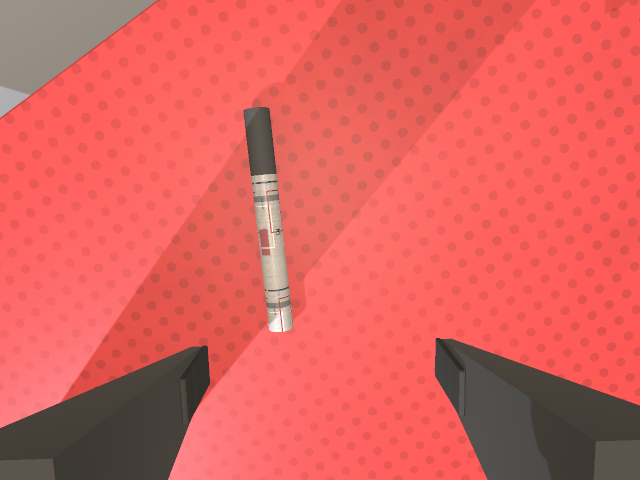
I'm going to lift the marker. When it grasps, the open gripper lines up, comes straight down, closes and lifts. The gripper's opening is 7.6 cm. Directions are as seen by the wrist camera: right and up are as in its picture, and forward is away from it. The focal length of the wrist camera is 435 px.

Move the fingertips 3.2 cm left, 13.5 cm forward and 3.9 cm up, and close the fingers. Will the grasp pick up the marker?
Yes.

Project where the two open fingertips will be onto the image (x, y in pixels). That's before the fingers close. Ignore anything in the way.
(213, 245) and (330, 241)

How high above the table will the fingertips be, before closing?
0.6 cm
